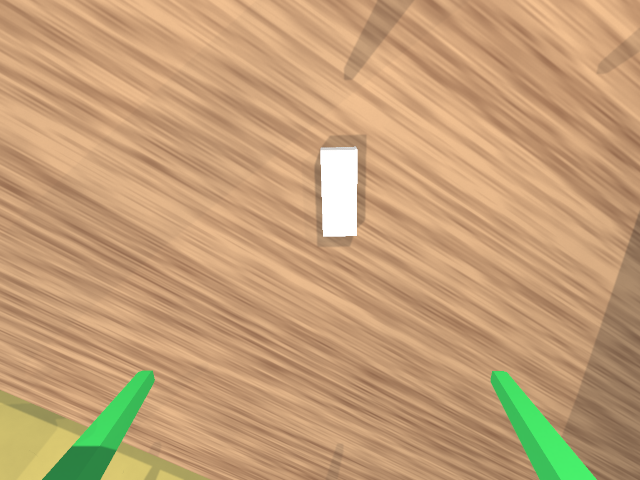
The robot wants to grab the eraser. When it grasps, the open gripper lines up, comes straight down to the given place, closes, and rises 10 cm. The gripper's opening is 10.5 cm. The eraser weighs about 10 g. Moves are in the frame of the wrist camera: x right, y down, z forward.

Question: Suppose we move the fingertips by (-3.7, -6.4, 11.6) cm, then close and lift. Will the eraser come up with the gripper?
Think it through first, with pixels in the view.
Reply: Open fingertips: (177, 206) and (344, 204)
Their height above the table: 0.5 cm
Way in: a finger hits the eraser at (344, 204).
Answer: No
